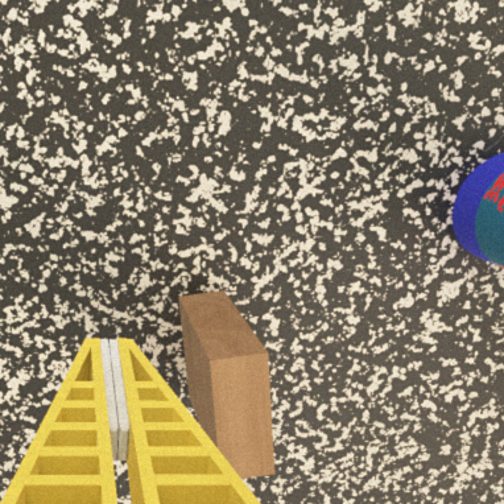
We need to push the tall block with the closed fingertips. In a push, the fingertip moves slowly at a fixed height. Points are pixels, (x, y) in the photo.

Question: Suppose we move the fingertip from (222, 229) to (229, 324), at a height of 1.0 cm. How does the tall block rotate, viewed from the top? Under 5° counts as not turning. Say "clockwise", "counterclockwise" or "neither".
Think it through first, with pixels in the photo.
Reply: In the photo, it goes mostly down.
The center of mass is at (222, 377). Projected to the push's height, it's at (210, 354).
The push's line passes right of the center of mass.
Pushing down, right of the center of mass, turns it clockwise.
Answer: clockwise
